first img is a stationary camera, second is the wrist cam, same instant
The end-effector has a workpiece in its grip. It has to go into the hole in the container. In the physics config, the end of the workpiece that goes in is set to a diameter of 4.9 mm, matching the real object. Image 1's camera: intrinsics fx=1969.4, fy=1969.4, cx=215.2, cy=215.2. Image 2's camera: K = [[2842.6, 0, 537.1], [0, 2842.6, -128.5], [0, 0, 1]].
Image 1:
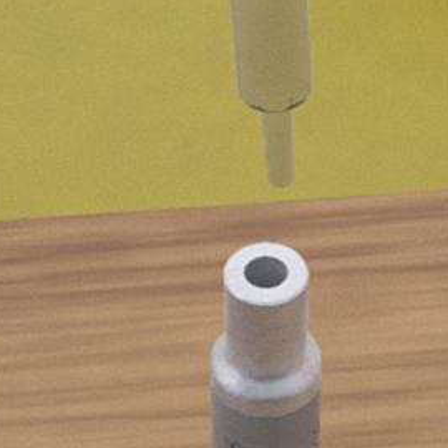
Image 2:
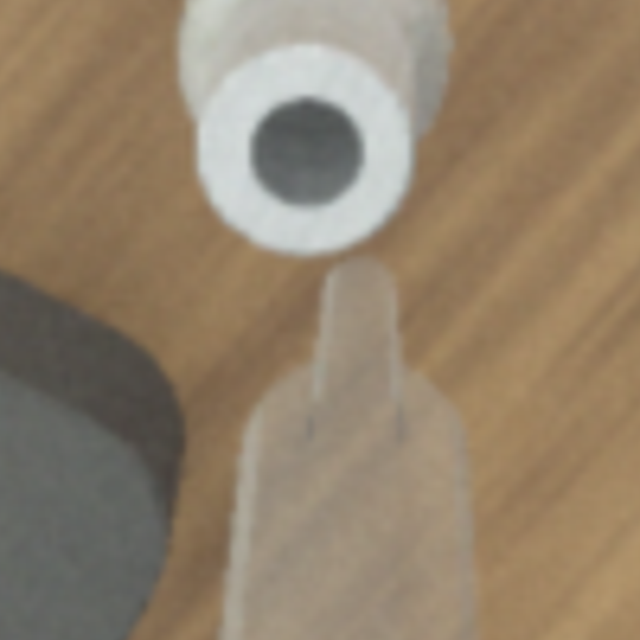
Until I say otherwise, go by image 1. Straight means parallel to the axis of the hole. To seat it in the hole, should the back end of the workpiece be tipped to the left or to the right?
right
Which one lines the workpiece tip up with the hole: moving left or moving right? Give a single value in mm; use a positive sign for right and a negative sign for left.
-2.3
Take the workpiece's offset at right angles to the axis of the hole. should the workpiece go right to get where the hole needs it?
no
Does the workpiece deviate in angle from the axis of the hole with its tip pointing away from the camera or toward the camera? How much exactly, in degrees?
Away, 3°
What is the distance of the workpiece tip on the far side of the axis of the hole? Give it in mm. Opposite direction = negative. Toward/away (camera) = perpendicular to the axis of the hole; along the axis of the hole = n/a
-2.7
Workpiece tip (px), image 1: [280, 178]
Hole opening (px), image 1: [266, 272]
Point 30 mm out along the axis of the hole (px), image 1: [266, 139]
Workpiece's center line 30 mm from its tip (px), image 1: [271, 36]
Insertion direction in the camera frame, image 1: [0.02, 0.70, 0.71]
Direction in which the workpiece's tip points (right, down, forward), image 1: [0.07, 0.67, 0.74]
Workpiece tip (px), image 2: [360, 289]
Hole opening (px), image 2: [306, 152]
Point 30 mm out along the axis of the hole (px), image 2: [293, 320]
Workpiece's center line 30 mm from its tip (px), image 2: [352, 561]
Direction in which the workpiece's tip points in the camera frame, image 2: [-0.05, -0.27, 0.96]
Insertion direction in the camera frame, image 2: [-0.06, -0.20, 0.98]
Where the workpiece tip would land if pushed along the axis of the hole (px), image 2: [362, 158]
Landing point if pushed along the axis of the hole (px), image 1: [279, 284]
